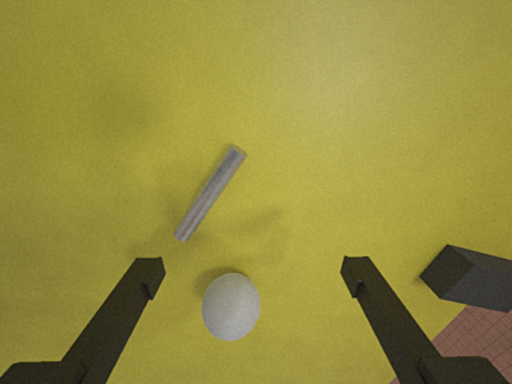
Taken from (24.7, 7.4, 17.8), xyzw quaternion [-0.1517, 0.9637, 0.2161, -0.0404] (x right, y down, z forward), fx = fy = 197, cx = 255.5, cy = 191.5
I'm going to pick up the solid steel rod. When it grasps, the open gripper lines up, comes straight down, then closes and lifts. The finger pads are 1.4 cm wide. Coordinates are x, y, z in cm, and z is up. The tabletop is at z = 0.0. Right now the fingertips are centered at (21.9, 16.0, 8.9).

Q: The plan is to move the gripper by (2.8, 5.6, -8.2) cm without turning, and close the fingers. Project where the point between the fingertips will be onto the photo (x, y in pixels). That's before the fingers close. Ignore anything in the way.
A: (212, 237)

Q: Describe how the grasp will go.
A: A finger catches its edge, and pushes it aside.
